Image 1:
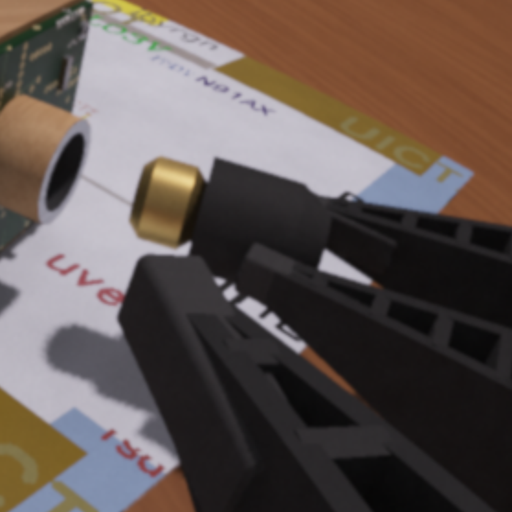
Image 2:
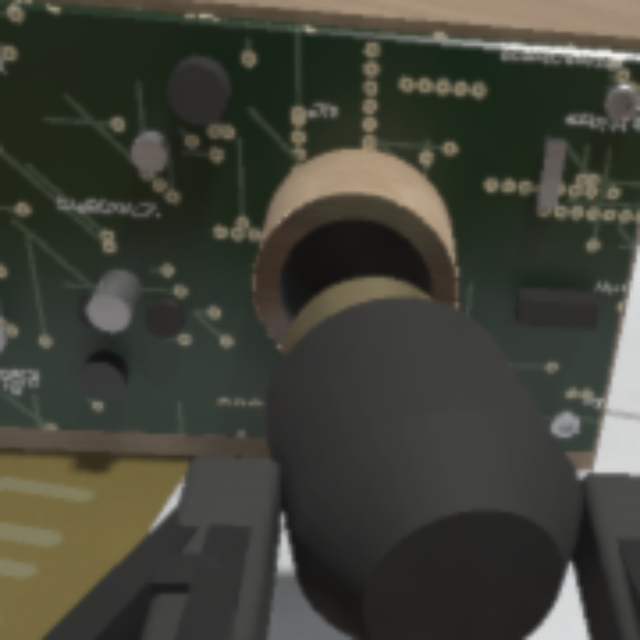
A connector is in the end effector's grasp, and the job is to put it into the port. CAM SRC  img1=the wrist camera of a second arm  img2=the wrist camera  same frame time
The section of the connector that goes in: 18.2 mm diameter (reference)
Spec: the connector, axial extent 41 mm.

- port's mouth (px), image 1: (65, 172)
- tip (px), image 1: (136, 193)
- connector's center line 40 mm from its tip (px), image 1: (315, 247)
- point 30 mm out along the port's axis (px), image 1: (189, 227)
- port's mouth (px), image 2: (356, 292)
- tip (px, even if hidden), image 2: (364, 347)
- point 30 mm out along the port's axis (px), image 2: (348, 427)
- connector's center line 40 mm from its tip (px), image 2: (461, 585)
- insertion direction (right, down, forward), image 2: [-0.06, -0.60, 0.80]
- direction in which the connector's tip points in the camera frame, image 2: [-0.26, -0.57, 0.78]
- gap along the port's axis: 16.5 mm
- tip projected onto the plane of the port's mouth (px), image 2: (366, 281)
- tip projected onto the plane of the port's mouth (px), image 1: (69, 164)
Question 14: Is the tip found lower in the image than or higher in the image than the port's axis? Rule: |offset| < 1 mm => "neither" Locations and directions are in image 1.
higher
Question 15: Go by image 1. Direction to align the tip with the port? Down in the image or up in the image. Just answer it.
down
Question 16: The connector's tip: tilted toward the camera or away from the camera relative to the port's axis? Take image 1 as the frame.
toward
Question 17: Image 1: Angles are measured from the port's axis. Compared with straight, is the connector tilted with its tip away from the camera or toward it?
It's tilted with its tip toward the camera.
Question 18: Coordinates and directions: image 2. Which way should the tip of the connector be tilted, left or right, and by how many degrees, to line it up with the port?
Right, 12 degrees
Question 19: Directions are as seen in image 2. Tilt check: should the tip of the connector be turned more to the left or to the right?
right
